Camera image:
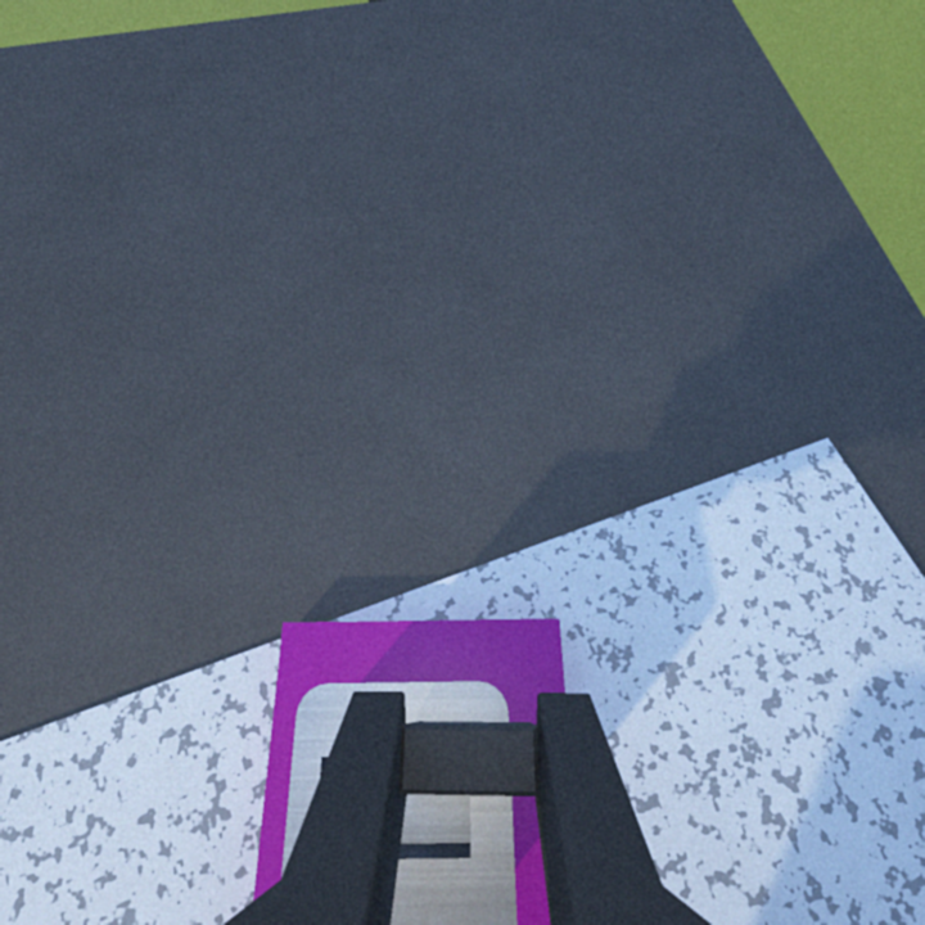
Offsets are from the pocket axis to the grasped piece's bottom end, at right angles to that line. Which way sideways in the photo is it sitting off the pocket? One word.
right

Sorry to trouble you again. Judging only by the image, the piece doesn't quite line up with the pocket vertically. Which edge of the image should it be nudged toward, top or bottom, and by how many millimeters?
Bottom, 8.7 mm

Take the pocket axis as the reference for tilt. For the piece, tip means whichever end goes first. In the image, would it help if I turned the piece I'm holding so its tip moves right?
No

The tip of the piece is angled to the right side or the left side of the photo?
It is angled to the right side.
